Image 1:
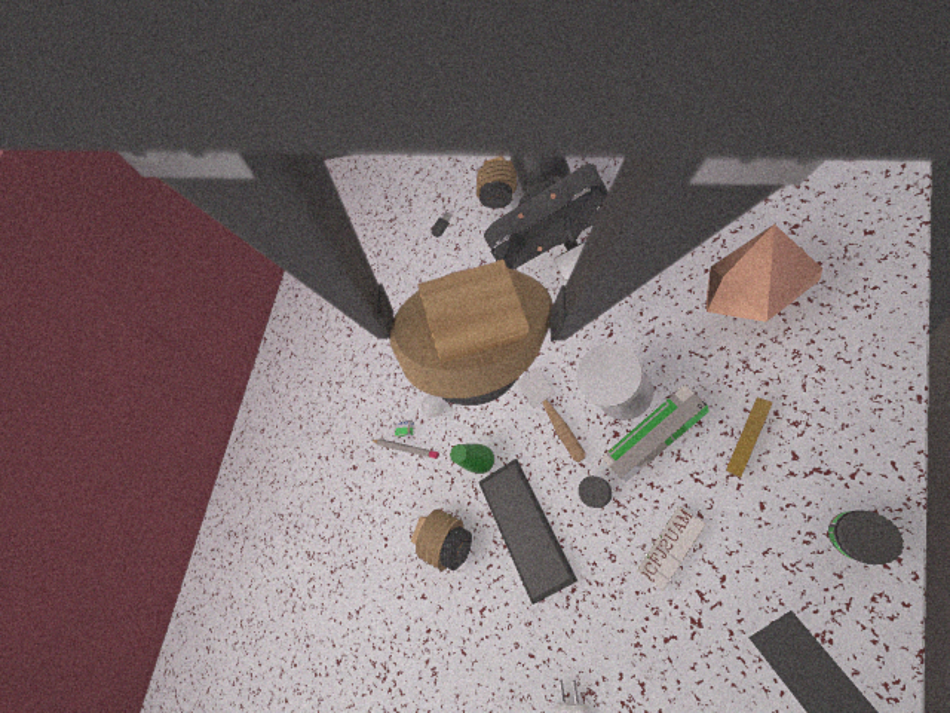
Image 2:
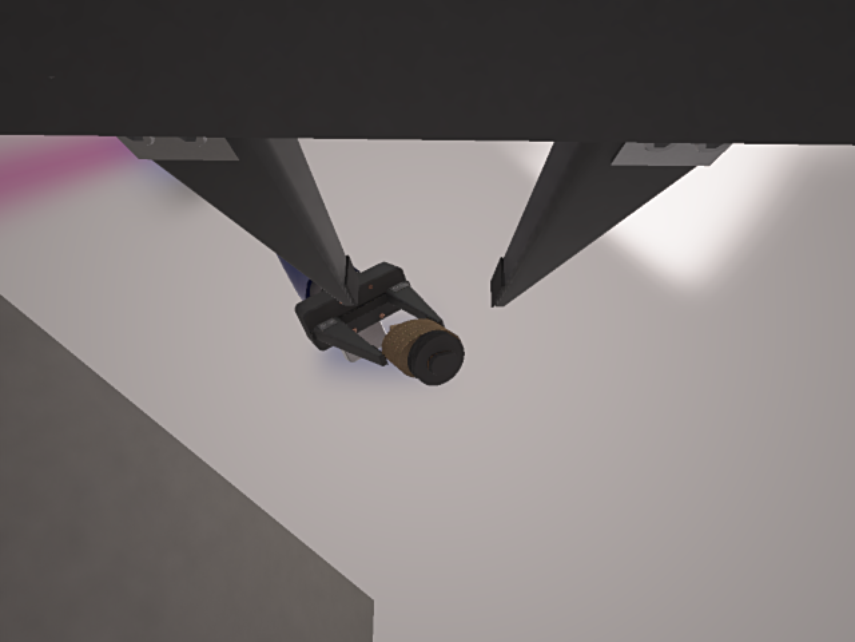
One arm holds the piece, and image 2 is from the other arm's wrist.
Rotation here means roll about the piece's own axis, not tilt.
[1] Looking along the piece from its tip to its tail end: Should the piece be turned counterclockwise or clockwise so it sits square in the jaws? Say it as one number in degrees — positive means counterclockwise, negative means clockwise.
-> 18

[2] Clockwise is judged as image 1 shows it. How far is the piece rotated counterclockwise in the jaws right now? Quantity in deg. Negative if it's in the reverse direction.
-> 18

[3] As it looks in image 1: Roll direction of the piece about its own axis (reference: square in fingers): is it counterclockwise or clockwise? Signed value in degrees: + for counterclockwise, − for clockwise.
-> 18
